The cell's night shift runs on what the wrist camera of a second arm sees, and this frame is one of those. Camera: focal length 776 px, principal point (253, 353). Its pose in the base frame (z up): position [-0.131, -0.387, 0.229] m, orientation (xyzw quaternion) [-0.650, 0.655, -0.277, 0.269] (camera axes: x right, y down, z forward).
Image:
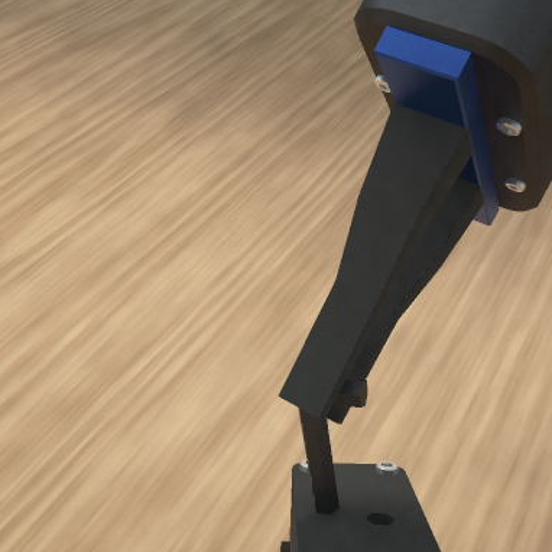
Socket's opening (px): (380, 519)
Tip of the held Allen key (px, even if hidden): (326, 507)
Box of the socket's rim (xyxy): [365, 513, 395, 525]
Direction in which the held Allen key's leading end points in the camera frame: [0.16, 0.83, 0.53]
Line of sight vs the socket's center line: 65°
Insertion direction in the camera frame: [-0.02, 0.97, 0.23]
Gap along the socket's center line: 1.2 mm
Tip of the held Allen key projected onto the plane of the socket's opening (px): (326, 511)
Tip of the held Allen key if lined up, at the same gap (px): (380, 514)

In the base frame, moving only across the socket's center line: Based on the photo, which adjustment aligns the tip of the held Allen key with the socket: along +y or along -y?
-y

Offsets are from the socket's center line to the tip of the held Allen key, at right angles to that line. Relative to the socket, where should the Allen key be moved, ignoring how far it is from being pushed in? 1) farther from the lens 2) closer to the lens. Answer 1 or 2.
2

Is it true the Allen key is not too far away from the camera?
No

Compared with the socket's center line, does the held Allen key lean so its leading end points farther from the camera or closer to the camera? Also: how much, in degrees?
21° farther

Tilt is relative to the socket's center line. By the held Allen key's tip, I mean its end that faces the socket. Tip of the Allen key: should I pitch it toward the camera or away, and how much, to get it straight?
Toward, 21°

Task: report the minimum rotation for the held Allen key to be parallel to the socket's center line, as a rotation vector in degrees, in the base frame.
[10, 19, -5]

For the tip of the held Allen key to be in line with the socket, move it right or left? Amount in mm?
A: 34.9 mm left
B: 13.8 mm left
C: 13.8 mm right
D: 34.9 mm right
C

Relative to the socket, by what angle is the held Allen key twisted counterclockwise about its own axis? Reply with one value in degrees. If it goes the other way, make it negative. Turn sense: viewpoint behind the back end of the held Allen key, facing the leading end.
-22

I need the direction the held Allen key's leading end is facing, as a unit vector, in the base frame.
[-0.21, -0.17, -0.96]
